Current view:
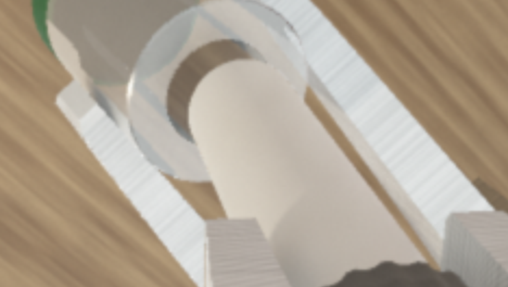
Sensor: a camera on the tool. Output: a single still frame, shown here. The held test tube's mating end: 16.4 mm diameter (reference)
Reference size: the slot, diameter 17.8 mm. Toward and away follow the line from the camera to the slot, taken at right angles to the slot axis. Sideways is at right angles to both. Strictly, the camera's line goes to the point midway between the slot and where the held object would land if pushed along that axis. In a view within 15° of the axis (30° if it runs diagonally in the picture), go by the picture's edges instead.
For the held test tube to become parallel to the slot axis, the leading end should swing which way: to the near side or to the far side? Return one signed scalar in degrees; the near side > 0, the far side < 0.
+15
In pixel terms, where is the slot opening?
(219, 93)
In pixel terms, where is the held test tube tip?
(241, 111)
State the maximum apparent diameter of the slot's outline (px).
115 px
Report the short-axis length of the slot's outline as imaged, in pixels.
96 px
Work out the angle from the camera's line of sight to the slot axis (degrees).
30 deg
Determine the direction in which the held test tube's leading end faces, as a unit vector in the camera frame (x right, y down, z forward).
[0.02, -0.41, 0.91]
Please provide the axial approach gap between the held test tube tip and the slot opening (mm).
8.2 mm
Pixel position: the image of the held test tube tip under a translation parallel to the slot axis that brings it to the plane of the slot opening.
(221, 93)
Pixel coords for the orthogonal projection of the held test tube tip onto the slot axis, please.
(239, 111)
